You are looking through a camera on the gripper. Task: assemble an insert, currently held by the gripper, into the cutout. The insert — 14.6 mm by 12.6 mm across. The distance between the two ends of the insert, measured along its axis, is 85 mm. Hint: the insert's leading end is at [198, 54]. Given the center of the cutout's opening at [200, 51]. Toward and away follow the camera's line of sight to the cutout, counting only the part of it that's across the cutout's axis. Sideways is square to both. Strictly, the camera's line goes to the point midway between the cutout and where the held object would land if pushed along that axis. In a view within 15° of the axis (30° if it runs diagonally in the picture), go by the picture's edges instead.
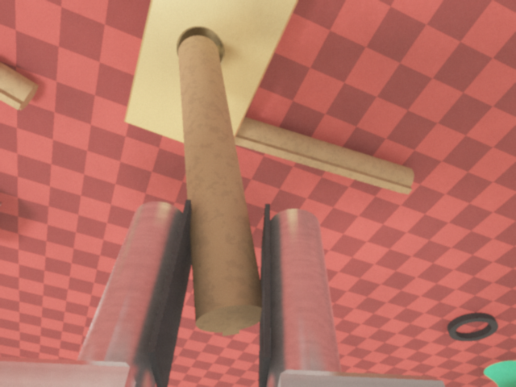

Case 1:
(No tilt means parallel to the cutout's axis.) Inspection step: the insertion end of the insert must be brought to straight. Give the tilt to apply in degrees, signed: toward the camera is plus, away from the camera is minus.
-5°
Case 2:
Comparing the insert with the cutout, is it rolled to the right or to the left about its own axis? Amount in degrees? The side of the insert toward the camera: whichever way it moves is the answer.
left, 20 degrees
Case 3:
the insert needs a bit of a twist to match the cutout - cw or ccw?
cw
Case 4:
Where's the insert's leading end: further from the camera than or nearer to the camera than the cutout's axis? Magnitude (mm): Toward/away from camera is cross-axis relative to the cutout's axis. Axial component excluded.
further, 0.4 mm
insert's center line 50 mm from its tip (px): [213, 173]
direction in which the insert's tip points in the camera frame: [-0.16, -0.78, 0.61]
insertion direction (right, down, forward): [0.03, -0.66, 0.75]
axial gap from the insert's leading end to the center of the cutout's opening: 1.9 mm
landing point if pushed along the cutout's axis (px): [199, 52]
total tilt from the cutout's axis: 15 degrees
